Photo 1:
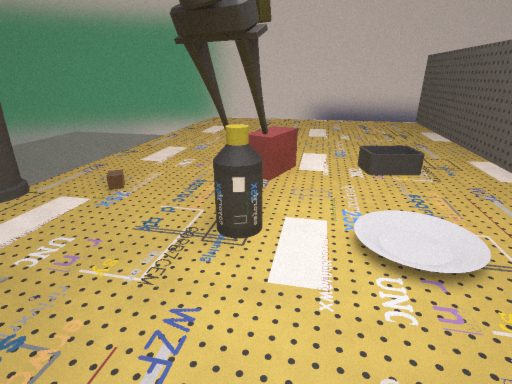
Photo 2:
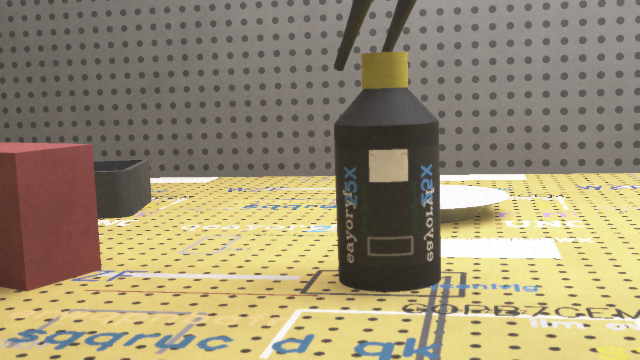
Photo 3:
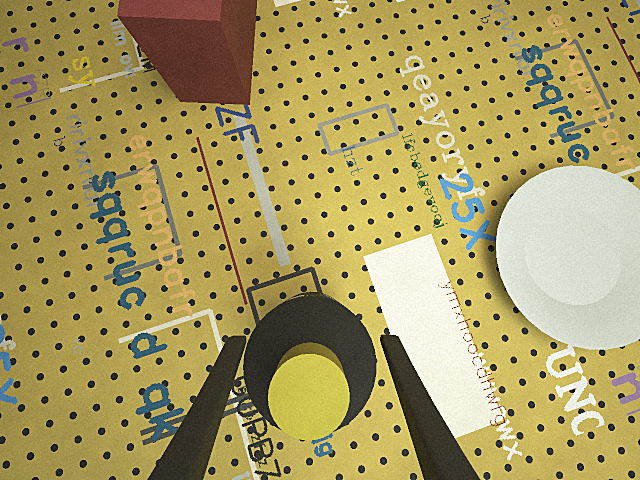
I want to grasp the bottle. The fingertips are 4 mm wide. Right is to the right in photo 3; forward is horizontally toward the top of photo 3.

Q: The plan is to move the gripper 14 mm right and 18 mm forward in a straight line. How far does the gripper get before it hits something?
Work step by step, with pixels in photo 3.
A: Path of the gripper's tip: (313, 338) to (349, 290)
Height above the table: 130 mm to 130 mm
Nothing is in the way.
Answer: All the way
